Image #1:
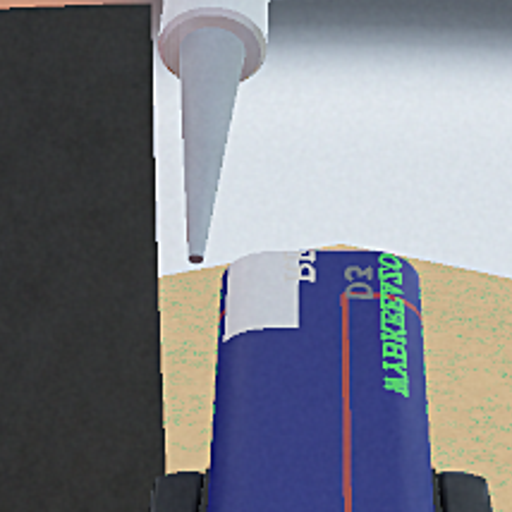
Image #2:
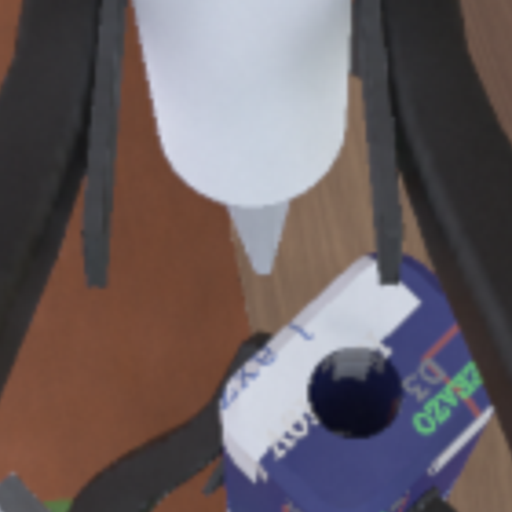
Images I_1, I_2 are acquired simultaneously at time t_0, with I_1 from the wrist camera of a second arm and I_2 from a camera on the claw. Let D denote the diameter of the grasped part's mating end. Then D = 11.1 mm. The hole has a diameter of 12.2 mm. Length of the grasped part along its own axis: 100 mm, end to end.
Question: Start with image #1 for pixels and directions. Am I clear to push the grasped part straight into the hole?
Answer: Not yet. Shift the grasped part 17.5 mm right and 2.1 mm closer to the camera. Then guide it straight in.

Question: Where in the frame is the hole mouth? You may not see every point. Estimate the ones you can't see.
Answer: (319, 312)

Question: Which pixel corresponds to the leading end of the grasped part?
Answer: (195, 259)

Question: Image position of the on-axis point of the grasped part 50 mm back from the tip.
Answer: (213, 37)

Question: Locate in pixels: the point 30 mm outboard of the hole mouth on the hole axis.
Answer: (319, 161)

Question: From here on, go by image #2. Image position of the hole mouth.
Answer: (355, 392)

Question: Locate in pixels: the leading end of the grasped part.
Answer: (262, 266)

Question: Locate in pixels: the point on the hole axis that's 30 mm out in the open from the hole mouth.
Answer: (371, 322)

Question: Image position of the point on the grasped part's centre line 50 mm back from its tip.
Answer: (251, 106)

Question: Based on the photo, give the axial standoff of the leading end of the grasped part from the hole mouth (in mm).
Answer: 10.7 mm

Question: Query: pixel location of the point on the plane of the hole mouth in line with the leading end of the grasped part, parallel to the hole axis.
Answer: (262, 293)

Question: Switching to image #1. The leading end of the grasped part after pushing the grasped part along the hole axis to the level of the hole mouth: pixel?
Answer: (190, 317)
